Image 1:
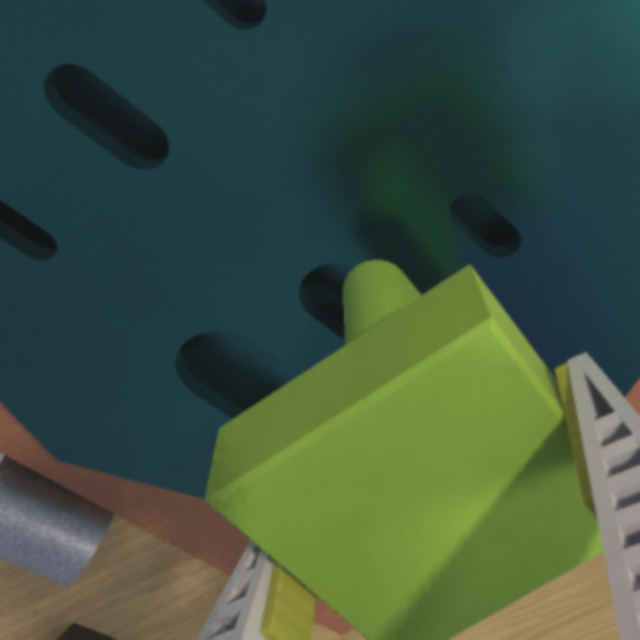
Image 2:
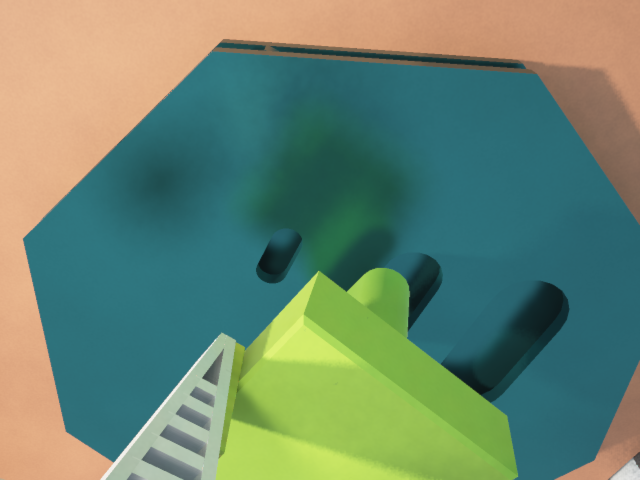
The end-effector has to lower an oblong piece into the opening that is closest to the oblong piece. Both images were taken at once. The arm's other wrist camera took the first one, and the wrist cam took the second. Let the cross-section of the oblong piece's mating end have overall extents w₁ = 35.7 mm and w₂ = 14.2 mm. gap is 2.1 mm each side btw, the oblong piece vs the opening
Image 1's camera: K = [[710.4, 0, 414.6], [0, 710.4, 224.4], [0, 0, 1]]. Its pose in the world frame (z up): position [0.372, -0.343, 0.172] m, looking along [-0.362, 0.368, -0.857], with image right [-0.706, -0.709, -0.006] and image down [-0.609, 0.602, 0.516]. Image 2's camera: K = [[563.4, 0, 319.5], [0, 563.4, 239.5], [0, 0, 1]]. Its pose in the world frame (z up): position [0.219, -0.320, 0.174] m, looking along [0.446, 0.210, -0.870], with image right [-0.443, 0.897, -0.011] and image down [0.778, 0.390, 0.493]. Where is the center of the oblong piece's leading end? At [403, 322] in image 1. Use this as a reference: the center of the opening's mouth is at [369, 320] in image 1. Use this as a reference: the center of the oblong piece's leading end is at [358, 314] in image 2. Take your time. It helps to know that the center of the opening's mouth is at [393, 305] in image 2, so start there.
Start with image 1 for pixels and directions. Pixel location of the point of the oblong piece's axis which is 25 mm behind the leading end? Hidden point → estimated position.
[416, 389]
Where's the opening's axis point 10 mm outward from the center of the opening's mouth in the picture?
[366, 347]
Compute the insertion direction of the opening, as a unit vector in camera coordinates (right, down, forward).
[0.01, -0.52, 0.86]
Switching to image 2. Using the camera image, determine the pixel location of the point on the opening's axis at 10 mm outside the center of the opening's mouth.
[397, 325]
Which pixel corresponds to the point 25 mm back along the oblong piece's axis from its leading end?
[347, 369]
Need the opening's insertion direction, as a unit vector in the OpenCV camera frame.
[0.01, -0.49, 0.87]
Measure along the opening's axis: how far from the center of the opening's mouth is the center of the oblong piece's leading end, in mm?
12.0 mm
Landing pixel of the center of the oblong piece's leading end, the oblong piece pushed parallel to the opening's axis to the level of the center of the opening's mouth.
[356, 290]
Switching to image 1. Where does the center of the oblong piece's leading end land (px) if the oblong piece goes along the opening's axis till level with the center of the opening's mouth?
[404, 290]
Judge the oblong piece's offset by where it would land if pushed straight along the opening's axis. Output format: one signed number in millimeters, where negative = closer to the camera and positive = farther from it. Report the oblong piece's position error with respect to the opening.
-9.8
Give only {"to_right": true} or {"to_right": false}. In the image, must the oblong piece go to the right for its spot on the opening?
{"to_right": false}
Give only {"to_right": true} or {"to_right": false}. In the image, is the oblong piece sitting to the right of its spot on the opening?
{"to_right": true}
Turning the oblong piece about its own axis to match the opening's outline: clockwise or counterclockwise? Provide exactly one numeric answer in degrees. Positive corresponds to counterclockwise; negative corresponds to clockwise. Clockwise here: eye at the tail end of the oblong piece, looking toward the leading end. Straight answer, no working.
11
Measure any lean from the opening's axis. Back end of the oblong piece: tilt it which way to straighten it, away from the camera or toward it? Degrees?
Away from the camera, 8°
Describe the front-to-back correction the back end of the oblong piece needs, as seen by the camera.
Leaning away from the camera
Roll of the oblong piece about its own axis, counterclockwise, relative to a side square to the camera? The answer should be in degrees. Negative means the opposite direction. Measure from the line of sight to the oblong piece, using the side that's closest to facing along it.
25
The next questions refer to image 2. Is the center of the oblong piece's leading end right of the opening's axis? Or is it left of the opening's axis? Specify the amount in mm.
10.5 mm left
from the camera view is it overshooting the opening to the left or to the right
to the left
